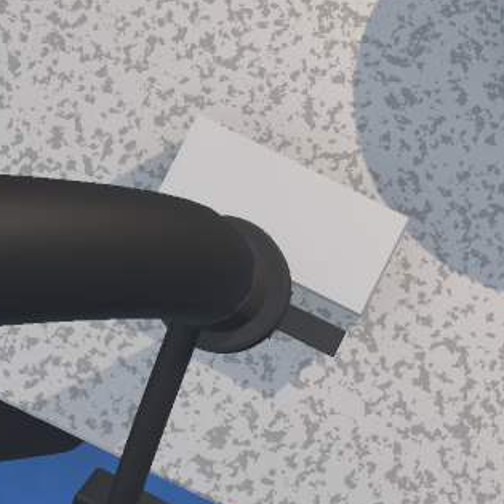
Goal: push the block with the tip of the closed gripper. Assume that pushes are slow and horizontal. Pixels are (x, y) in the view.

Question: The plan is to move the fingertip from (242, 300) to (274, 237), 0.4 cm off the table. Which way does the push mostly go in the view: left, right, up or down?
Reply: up

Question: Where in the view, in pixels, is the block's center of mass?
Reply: (281, 217)

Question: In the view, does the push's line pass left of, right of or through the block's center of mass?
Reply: Through it

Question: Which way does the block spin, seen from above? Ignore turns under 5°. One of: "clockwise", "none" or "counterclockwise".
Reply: none
